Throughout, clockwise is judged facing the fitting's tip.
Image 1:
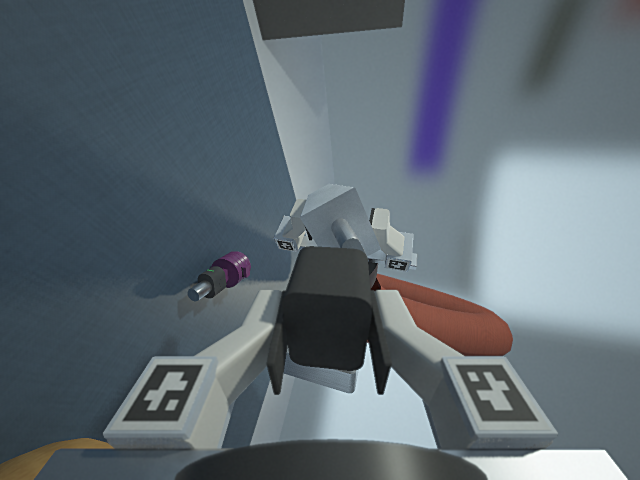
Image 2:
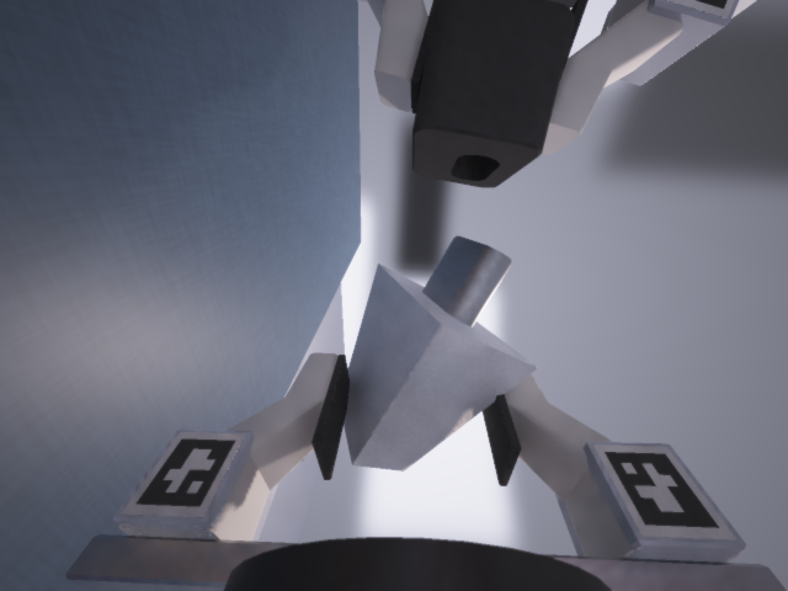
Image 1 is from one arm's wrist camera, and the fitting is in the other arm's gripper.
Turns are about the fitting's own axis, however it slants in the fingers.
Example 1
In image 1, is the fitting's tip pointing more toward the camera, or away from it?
Toward

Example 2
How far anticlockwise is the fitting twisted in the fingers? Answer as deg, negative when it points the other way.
26
